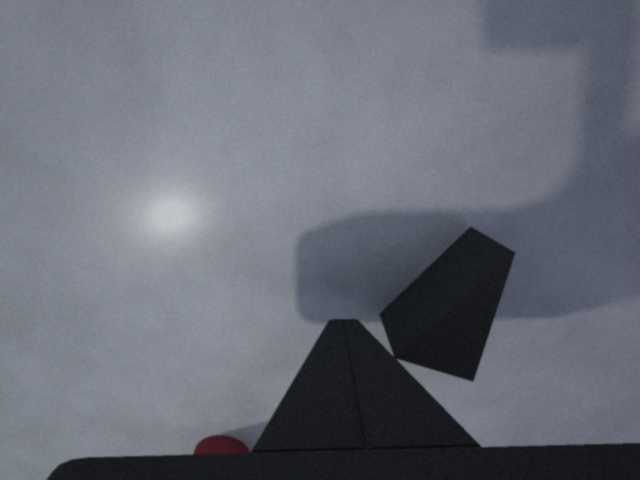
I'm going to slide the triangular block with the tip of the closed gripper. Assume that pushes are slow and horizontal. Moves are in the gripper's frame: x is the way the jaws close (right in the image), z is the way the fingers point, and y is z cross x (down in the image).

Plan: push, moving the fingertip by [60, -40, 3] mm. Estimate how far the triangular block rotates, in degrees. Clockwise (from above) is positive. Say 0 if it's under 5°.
14

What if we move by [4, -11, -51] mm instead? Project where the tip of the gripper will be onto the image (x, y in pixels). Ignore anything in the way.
[374, 418]

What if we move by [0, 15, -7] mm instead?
[343, 357]

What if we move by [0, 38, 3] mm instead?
[341, 375]

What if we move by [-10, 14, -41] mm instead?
[322, 439]
